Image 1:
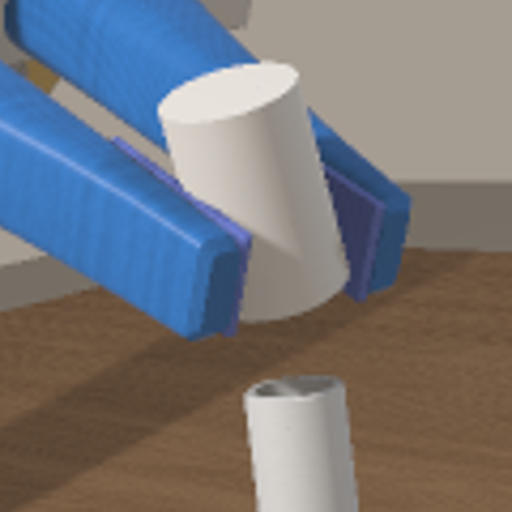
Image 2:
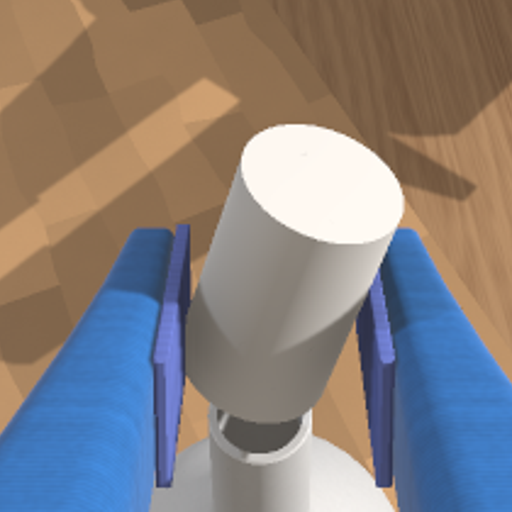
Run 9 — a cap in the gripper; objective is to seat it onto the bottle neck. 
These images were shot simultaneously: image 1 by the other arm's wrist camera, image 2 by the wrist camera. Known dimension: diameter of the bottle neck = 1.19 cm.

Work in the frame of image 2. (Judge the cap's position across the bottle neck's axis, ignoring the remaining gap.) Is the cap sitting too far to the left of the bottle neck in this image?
Yes
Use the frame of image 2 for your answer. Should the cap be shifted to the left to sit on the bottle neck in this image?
No
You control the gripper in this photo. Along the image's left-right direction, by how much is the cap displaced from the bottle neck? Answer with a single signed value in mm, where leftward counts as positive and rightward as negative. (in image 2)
+0.7 mm
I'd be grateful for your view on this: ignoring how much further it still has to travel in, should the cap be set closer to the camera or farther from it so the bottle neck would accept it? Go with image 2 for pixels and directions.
farther
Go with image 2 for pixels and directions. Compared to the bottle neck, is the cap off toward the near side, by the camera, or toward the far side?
Toward the near side, 0.8 mm.
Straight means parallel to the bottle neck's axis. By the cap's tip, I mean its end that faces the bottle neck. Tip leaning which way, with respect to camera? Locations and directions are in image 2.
Toward the camera.
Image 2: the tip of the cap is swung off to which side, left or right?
left
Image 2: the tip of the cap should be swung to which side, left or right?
right
